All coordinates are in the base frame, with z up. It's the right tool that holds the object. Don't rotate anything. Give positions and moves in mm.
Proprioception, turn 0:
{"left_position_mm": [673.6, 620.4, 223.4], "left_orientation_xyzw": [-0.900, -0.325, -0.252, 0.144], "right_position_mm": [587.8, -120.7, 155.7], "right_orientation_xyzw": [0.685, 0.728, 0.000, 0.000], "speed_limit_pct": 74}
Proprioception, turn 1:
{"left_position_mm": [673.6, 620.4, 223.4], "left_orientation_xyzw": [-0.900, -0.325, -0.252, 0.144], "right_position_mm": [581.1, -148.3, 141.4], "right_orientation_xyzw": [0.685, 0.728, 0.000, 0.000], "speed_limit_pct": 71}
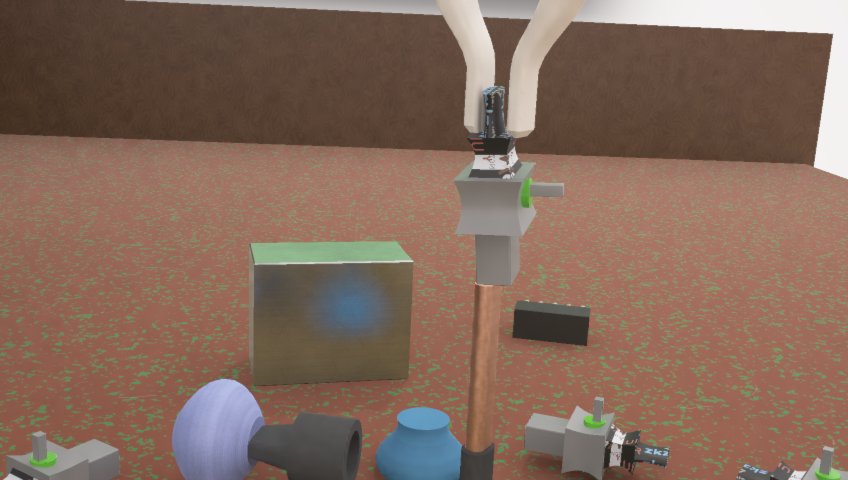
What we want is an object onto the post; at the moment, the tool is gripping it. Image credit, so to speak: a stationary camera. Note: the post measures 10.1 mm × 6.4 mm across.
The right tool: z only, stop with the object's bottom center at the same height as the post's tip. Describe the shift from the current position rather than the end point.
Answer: [0.0, 0.0, -4.3]
